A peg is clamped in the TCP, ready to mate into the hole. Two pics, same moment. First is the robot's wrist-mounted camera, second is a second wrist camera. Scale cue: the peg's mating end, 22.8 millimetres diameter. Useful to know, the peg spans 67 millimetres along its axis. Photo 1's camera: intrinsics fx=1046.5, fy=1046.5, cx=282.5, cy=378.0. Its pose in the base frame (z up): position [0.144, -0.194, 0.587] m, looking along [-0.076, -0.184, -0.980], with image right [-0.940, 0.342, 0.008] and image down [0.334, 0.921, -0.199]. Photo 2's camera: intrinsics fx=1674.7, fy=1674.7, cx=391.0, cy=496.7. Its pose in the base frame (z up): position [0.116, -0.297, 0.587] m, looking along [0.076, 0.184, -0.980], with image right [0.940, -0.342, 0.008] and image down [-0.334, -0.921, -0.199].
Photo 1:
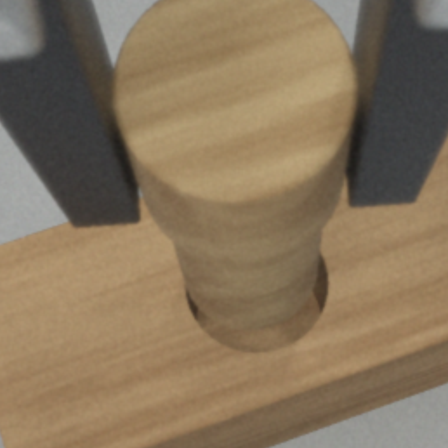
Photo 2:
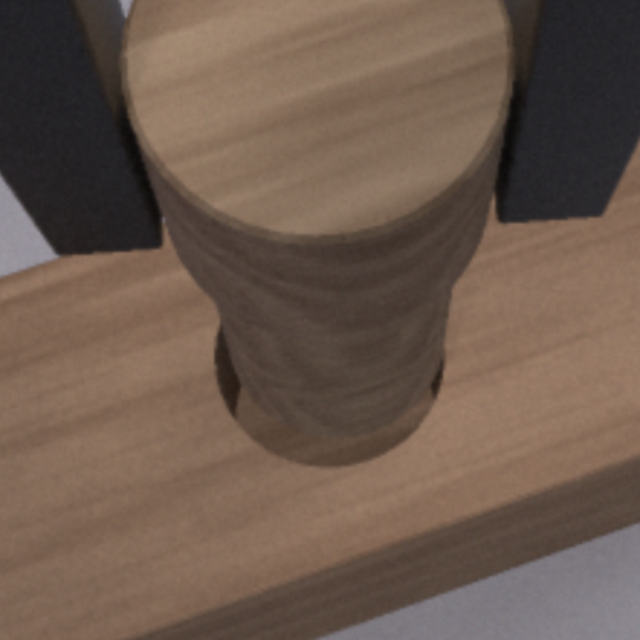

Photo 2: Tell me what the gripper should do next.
It's lined up and straight, so push it straight in.
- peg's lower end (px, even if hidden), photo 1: (250, 269)
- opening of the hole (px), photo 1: (256, 282)
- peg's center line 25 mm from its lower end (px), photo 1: (246, 217)
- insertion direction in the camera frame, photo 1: [-0.01, 0.20, 0.98]
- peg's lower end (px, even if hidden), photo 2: (337, 338)
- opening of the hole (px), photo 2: (329, 355)
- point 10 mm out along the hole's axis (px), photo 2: (327, 328)
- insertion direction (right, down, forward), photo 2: [-0.01, 0.20, 0.98]
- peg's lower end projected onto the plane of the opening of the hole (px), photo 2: (338, 357)
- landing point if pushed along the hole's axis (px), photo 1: (251, 281)
